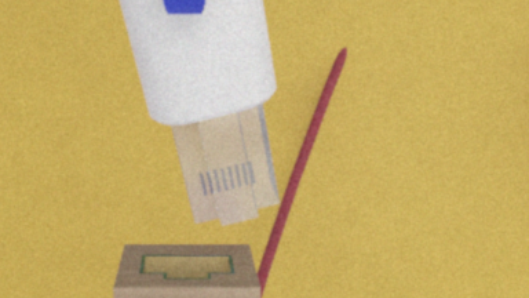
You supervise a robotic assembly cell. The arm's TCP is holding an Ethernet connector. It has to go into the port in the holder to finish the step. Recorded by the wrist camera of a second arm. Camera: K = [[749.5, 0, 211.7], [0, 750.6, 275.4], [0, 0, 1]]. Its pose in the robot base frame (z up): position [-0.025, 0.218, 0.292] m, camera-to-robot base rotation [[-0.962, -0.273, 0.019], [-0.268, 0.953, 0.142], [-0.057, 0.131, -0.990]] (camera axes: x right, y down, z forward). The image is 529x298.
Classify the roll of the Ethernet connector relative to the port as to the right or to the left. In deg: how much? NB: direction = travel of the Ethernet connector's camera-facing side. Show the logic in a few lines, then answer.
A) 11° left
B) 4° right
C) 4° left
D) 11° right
Across its tip, its midline runs from x=193, y=213 to x=275, y=193
Matched to the port, that would run from x=192, y=211 to x=275, y=194
So it's rolled about 4° to the right
So: B
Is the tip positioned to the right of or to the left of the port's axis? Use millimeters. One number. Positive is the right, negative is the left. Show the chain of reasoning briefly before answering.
Tip at x=234, y=203, port at x=187, y=264
Gap along the axis ≈ 8.9 mm
Pushed straight in, it lands at x=232, y=264
Its miss has a component of 45.6 px to the right
Scale that way ≈ 7.06 px/mm
Offset = 45.6 / 7.06 = 6.5 mm
So: 6.5
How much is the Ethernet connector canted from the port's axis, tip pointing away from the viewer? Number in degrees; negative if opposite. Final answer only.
15
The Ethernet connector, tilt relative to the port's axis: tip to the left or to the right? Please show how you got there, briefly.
Tip at x=234, y=203
20 mm back along its center line: x=204, y=62
If it were straight, that would be at x=237, y=51
The difference has a component of 33.3 px to the left
At about 7.97 px/mm, that's 33.3 / 7.97 = 4.2 mm
Its back end leans asin(4.2 / 20) = 12° that way, so its tip points to the right
So: right
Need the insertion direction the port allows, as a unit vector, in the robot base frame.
[-0.24, 0.95, -0.22]
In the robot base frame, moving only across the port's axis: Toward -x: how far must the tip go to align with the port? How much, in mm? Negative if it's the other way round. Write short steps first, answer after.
Move to the right ≈ -6.4 mm, along [-0.96, -0.26, -0.06]
Move away from the viewer ≈ -0.1 mm, along [0.11, -0.19, -0.97]
x: -6.4 × -0.96 + -0.1 × 0.11 = 6.1 mm
So: -6.1
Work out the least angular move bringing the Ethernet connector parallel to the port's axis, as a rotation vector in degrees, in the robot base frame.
[15, 1, -11]
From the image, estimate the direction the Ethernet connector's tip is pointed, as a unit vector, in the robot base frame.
[-0.40, 0.79, -0.46]
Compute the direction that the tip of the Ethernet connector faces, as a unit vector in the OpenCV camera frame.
[0.20, 0.81, 0.56]
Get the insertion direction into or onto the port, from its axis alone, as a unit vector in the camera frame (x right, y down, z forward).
[-0.01, 0.94, 0.34]
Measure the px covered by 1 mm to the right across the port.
7.1
